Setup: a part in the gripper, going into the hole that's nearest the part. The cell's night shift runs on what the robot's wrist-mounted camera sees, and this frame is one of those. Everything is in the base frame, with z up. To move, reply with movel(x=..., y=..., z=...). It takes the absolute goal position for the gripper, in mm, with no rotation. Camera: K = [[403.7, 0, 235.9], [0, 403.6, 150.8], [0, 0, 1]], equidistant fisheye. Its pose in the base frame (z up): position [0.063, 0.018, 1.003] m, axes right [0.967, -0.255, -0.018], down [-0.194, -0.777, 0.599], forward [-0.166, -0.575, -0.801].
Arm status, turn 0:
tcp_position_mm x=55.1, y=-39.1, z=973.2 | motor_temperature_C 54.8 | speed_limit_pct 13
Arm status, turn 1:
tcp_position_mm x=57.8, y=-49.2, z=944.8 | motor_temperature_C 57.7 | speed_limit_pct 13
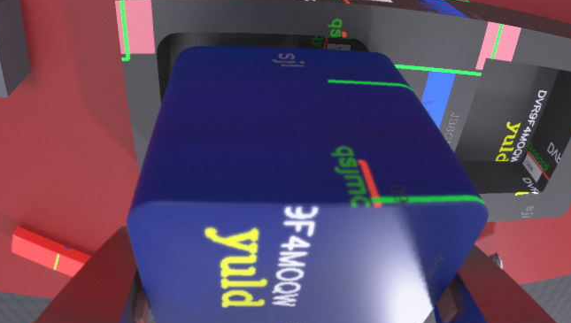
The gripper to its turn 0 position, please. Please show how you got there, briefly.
Now at x=57.8, y=-49.2, z=944.8
Move by x=-2.7, y=10.1, z=28.4
x: 57.8 - 2.7 = 55.1
y: -49.2 + 10.1 = -39.1
z: 944.8 + 28.4 = 973.2
So: movel(x=55.1, y=-39.1, z=973.2)

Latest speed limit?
13%
